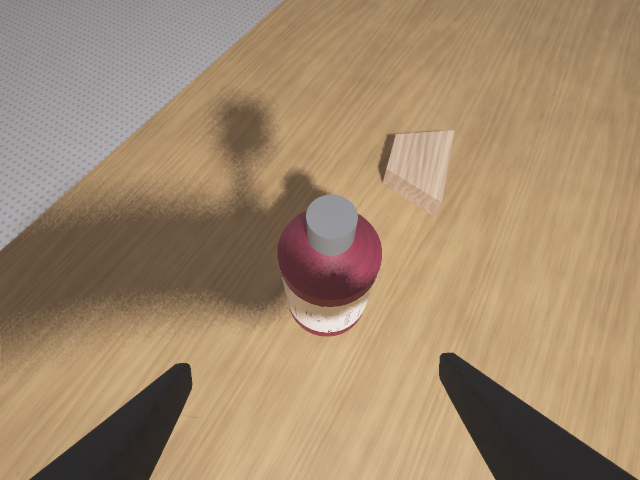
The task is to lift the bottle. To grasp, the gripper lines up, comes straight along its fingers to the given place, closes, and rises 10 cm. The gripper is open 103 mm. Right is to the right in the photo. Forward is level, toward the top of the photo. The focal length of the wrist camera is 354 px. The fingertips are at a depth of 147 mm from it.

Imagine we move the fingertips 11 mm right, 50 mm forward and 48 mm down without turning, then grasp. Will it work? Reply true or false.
false

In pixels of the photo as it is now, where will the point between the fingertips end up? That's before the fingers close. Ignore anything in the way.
(335, 294)

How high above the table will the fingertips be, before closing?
94 mm

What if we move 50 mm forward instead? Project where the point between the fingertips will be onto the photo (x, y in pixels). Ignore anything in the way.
(316, 261)

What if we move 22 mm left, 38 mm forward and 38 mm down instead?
(277, 308)

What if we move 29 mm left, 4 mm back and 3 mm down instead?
(248, 380)

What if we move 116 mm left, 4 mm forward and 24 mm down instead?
(74, 368)
